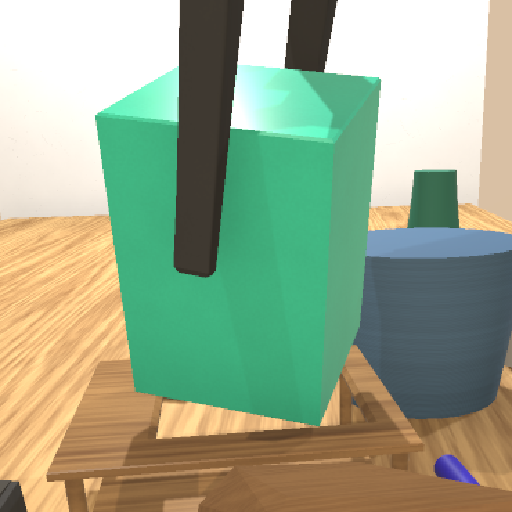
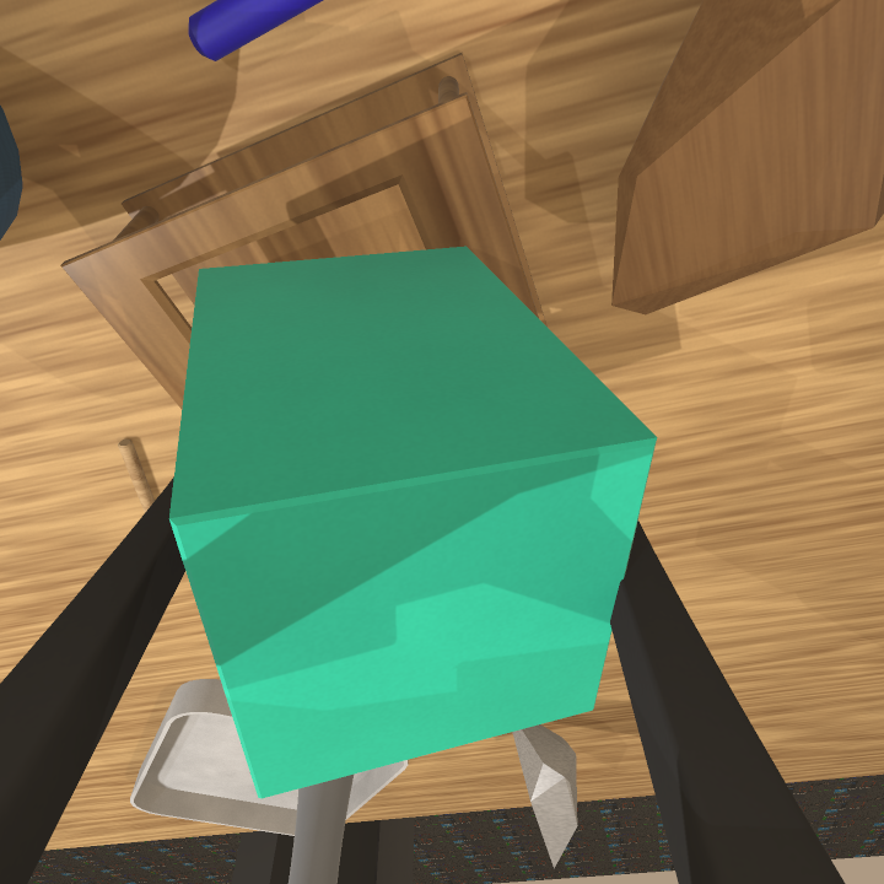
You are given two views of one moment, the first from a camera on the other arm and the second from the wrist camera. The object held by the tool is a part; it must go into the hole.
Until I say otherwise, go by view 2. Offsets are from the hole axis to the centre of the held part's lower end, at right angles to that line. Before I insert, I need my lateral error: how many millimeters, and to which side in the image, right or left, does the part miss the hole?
5 mm, right
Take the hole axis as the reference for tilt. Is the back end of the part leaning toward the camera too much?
Yes
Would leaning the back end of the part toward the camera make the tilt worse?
Yes
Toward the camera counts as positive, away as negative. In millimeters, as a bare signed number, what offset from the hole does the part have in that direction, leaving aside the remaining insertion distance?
3
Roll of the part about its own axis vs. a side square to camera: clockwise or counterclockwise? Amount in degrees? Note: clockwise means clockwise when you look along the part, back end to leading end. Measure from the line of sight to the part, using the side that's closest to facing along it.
clockwise, 11°
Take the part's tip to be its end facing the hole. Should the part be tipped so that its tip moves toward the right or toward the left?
Its tip should move toward the right.
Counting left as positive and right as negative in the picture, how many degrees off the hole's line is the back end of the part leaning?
-13°
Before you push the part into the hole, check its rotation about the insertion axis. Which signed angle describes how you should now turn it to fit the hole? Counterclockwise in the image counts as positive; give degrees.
+22°
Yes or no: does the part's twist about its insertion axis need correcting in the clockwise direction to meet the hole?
No
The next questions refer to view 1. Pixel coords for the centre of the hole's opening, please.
(257, 392)
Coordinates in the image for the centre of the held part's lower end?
(255, 358)
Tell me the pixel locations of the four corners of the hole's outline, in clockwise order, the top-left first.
(166, 369), (335, 358), (369, 420), (154, 436)
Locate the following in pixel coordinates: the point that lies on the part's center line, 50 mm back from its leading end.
(252, 208)
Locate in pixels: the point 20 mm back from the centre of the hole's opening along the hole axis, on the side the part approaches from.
(253, 334)
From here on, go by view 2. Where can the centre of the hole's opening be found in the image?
(333, 348)
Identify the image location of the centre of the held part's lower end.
(349, 373)
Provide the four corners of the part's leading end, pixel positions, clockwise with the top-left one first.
(202, 270), (462, 248), (458, 451), (249, 484)
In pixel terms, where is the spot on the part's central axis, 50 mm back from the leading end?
(391, 504)
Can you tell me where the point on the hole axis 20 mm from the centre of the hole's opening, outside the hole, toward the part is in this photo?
(323, 396)
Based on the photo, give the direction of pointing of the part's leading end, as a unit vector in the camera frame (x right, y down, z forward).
[-0.27, -0.54, 0.80]
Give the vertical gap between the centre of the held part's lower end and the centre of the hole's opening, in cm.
1.4 cm
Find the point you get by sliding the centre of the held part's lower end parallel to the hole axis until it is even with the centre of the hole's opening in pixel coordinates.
(354, 342)
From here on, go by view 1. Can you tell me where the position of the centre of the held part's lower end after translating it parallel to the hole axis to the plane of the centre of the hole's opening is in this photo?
(257, 398)
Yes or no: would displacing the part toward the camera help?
No
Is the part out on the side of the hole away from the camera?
No
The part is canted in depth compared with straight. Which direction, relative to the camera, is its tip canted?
Away from the camera
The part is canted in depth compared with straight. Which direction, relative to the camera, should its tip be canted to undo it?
Toward the camera
